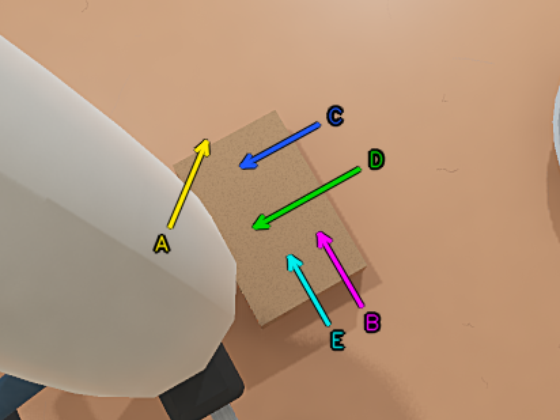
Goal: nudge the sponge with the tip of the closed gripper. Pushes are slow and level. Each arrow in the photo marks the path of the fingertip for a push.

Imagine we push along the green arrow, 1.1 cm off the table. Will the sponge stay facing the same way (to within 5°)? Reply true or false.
true
